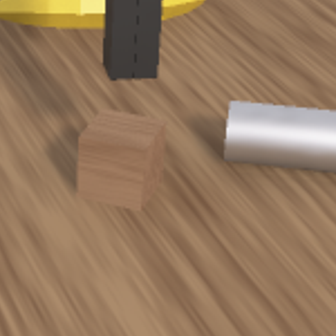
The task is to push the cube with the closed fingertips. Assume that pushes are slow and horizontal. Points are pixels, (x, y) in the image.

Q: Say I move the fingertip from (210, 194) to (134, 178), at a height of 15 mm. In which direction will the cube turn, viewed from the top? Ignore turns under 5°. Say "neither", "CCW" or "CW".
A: CW
